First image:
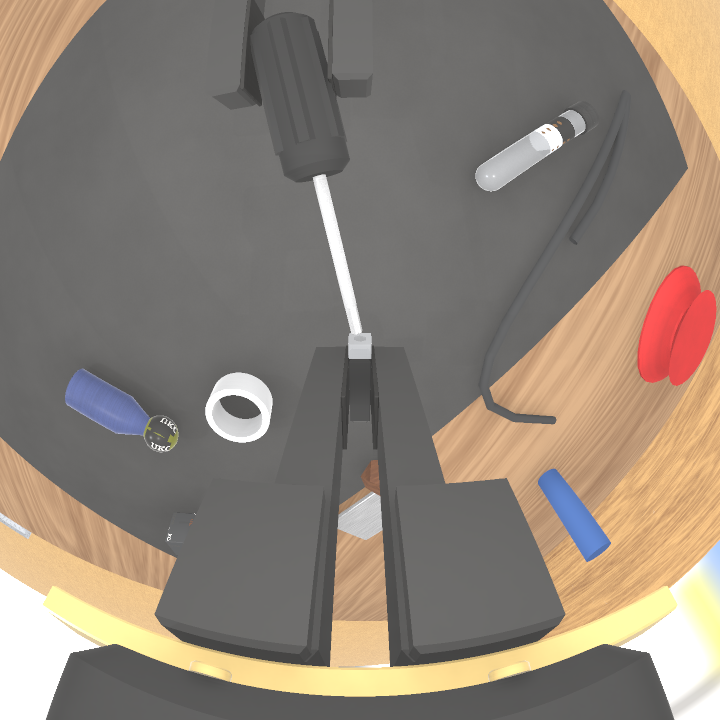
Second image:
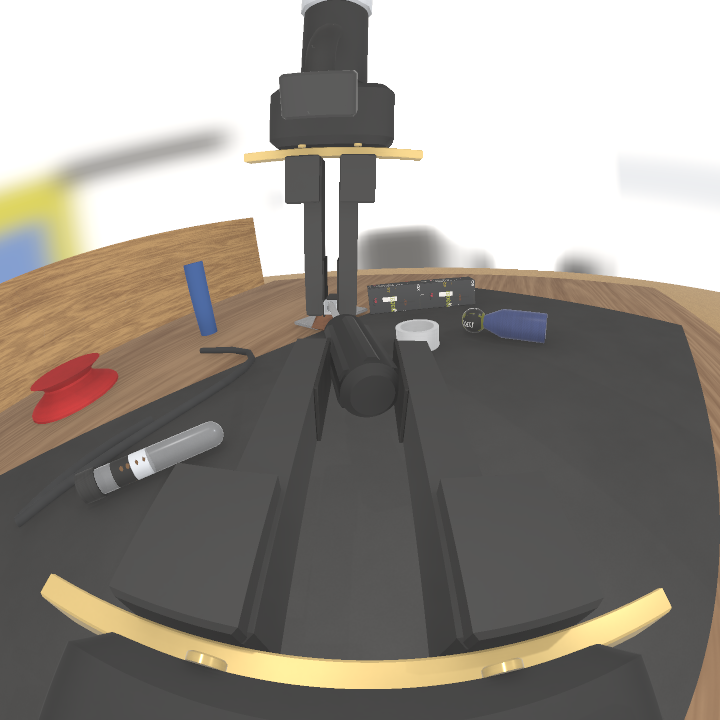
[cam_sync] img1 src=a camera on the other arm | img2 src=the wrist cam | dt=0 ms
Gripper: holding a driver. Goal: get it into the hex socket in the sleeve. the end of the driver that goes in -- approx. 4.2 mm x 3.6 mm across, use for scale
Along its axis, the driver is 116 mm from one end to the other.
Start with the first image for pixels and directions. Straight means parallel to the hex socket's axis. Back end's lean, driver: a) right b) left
b
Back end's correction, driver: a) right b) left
a
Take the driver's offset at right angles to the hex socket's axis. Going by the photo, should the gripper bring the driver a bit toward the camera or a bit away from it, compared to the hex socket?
A bit away from the camera, 3.2 mm.
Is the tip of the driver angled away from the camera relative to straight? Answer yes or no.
no
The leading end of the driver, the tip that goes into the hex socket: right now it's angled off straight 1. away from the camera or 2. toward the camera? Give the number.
2
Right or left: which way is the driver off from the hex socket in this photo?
It's off to the left.
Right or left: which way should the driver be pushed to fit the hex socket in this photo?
It should be pushed to the right.
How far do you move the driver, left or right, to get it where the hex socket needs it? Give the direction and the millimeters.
1.0 mm right
